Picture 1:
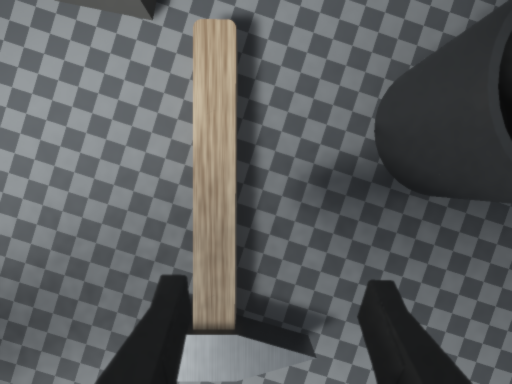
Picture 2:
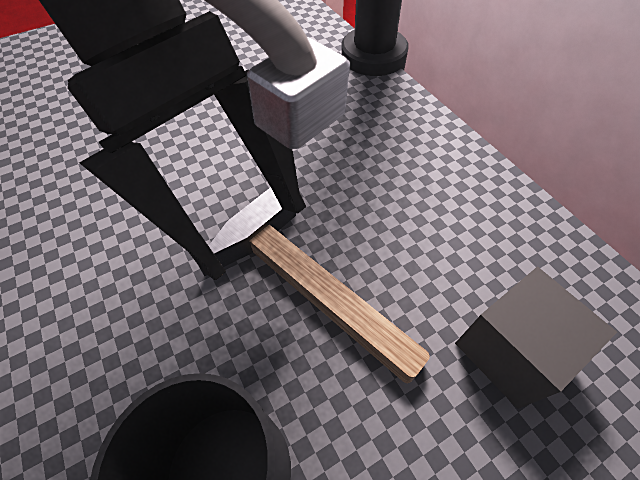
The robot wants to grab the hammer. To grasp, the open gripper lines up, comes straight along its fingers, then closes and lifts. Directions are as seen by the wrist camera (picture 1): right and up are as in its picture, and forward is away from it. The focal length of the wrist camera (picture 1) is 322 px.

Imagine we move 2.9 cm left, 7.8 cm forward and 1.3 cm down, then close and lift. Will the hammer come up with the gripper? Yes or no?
Yes

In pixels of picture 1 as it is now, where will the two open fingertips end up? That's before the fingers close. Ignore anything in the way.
(168, 275) and (271, 278)

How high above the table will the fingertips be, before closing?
1.5 cm

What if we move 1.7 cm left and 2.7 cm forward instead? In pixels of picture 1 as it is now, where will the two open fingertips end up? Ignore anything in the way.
(164, 275) and (303, 279)

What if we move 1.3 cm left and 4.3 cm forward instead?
(181, 266) and (306, 269)

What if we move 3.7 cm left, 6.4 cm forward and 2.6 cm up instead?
(147, 210) and (257, 213)

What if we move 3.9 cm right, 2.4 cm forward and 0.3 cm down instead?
(292, 284) and (433, 287)
